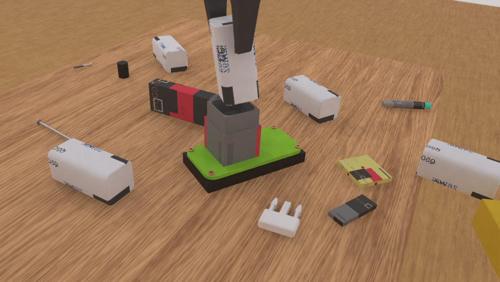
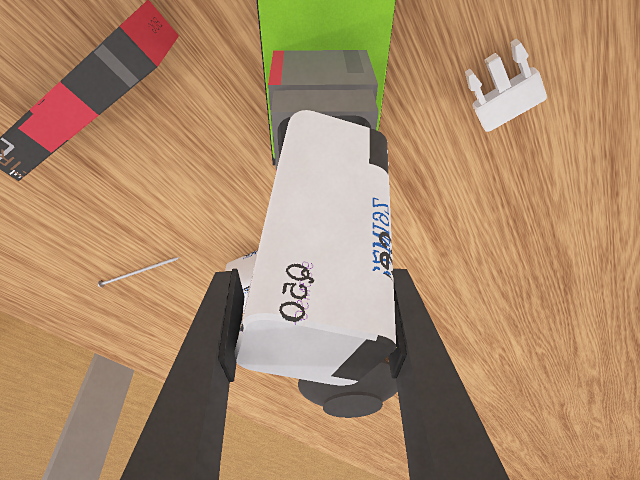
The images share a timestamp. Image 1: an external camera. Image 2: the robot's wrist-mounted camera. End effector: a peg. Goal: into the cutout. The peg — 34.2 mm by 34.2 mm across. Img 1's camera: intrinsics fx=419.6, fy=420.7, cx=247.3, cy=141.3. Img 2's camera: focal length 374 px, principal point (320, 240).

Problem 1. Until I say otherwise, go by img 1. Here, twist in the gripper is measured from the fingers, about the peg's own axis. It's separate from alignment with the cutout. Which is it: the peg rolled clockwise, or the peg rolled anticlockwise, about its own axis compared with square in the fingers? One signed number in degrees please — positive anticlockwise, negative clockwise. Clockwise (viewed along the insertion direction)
-15

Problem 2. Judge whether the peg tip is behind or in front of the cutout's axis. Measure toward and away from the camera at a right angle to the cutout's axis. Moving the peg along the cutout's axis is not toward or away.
Behind

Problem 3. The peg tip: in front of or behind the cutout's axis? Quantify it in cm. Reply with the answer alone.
0.2 cm behind

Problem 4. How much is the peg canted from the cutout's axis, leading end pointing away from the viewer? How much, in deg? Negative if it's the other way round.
-3

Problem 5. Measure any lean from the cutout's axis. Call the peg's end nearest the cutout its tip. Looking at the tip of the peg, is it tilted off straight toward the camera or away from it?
Toward

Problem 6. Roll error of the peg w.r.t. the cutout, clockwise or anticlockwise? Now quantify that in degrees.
15° clockwise

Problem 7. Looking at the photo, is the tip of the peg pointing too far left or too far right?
It's pointing too far right.

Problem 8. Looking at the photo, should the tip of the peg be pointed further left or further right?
It should be pointed further left.

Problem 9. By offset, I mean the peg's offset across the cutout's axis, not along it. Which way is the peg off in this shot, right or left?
It's off to the right.

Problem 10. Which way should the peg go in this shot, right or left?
It should go left.
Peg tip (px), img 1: (238, 96)
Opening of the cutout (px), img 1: (233, 105)
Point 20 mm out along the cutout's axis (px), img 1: (233, 86)
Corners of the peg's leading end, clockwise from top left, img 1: (219, 94), (250, 87), (259, 99), (226, 106)
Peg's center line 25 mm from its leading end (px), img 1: (236, 71)
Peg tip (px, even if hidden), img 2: (329, 158)
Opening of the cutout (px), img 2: (324, 157)
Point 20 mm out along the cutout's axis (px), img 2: (326, 190)
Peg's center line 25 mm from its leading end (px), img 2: (324, 209)
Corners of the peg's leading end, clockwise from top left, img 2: (295, 106), (389, 135), (356, 199), (277, 178)
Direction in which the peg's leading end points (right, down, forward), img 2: [0.08, -0.78, 0.62]
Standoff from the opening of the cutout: 0.9 cm
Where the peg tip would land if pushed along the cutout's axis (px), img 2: (328, 145)
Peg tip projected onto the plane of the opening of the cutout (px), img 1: (238, 104)

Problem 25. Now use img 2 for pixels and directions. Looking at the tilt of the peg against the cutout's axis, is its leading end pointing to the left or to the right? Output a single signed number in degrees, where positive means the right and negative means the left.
7

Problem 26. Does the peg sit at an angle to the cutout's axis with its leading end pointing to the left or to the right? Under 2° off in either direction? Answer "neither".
Right
